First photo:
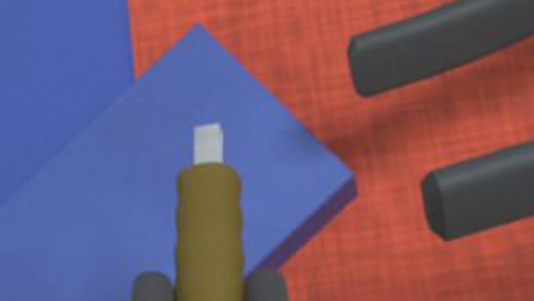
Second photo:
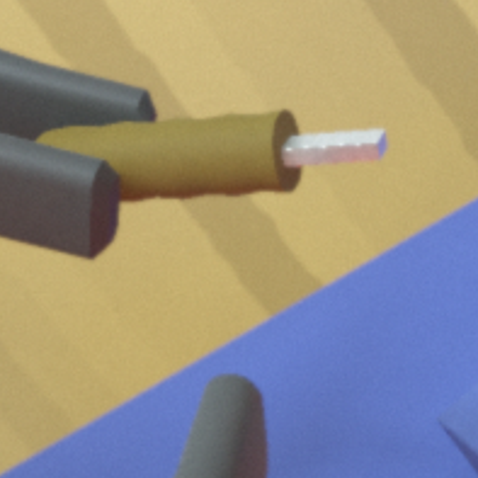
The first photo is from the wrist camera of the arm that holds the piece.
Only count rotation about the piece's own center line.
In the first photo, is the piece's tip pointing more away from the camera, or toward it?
Away
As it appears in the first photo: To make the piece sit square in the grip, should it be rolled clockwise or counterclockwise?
Clockwise
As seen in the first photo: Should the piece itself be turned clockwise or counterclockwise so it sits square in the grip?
Clockwise
